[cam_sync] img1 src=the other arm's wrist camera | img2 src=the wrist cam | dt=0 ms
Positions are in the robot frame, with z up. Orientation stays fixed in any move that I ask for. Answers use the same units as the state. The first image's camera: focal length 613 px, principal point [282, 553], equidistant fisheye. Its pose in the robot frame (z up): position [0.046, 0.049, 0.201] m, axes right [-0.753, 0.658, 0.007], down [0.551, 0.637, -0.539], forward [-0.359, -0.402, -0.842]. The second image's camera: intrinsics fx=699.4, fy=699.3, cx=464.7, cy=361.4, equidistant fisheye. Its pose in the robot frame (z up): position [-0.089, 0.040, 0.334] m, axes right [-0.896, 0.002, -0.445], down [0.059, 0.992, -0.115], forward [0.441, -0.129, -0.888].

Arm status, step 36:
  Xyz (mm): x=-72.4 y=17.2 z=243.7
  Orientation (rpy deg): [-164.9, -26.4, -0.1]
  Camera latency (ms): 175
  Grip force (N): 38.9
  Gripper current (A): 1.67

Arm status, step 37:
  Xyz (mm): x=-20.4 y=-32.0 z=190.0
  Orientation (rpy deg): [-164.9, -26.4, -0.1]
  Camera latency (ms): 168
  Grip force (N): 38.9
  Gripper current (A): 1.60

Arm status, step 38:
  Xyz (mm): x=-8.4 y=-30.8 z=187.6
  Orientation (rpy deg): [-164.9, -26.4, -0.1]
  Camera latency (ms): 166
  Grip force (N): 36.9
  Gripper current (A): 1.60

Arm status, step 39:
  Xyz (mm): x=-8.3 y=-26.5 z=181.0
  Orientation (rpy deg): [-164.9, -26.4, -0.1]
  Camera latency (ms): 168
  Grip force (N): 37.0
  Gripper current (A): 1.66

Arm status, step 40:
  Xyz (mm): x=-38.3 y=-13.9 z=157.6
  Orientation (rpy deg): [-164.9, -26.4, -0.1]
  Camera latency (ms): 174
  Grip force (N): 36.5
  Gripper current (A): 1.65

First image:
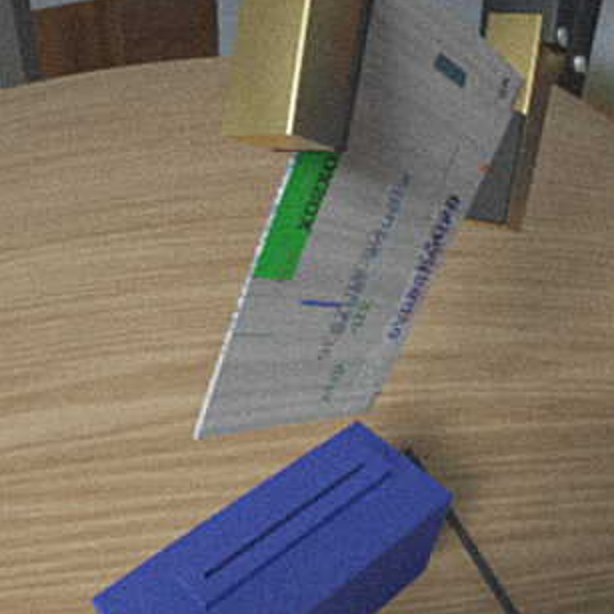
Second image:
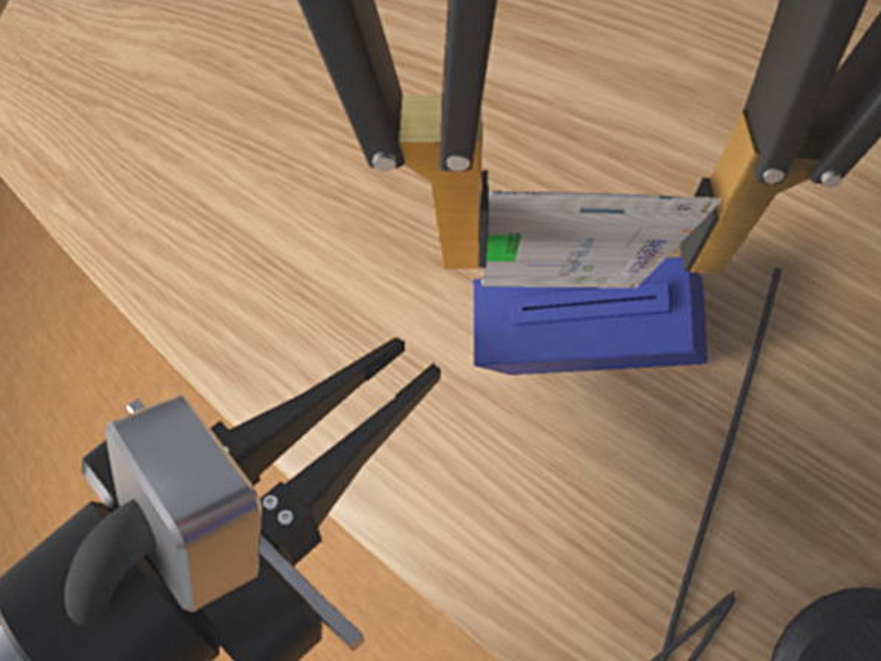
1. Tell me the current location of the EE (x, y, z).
x=-38.3 y=-13.9 z=157.6

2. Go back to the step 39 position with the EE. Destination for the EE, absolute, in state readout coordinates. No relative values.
x=-8.3 y=-26.5 z=181.0

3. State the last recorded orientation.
[-164.9, -26.4, -0.1]

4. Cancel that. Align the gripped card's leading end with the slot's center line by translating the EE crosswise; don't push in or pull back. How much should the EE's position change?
x=-0.2 y=-0.4 z=0.0
